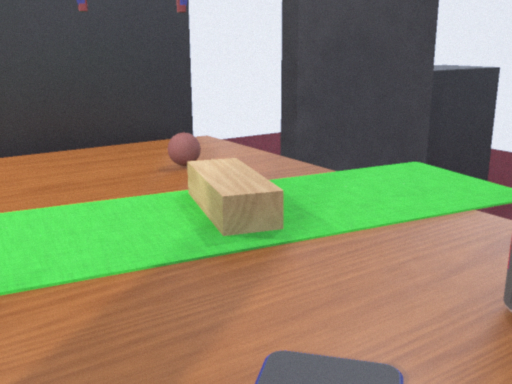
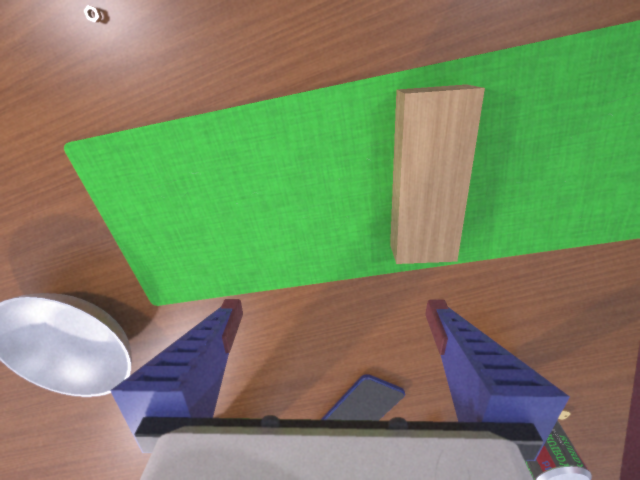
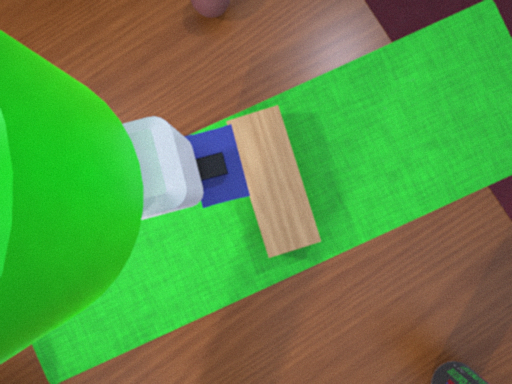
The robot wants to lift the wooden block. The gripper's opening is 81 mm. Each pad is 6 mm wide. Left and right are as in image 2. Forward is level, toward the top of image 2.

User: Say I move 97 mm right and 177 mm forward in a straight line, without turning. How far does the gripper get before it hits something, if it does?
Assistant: All the way
